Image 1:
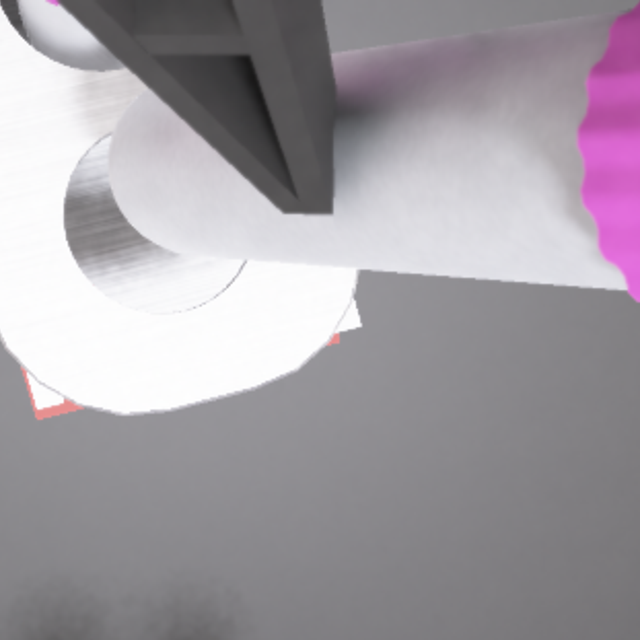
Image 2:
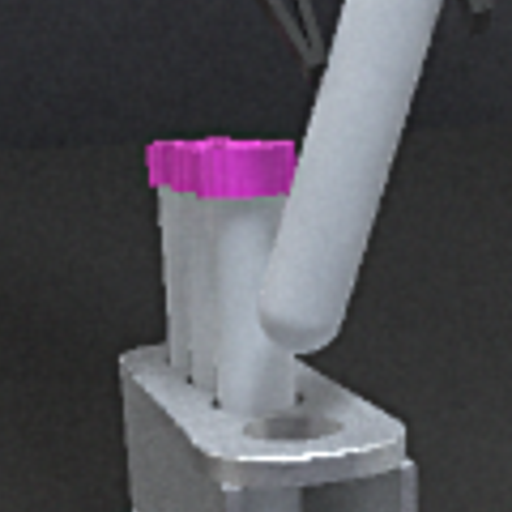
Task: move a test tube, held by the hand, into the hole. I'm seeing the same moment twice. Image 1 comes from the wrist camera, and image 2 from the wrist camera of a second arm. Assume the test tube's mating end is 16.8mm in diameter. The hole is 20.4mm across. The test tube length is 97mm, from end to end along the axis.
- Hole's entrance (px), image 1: (160, 217)
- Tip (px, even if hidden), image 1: (165, 167)
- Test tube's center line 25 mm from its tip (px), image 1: (272, 164)
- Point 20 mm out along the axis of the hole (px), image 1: (168, 211)
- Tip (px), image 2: (288, 350)
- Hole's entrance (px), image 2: (292, 428)
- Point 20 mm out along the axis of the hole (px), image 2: (287, 328)
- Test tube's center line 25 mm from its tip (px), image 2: (325, 227)
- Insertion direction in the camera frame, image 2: [0.07, 0.96, 0.27]
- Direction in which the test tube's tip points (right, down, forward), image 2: [-0.26, 0.92, 0.31]
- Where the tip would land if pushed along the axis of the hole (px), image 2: (291, 422)
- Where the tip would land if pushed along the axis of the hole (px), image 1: (160, 175)
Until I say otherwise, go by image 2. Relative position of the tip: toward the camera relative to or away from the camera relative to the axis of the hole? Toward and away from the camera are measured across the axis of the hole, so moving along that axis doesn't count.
Away
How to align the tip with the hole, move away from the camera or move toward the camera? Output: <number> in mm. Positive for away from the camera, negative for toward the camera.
-4.4
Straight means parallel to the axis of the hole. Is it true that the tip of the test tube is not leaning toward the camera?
Yes
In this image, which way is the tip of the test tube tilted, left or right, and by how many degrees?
Left, 19 degrees
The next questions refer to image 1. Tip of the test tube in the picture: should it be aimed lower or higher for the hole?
lower
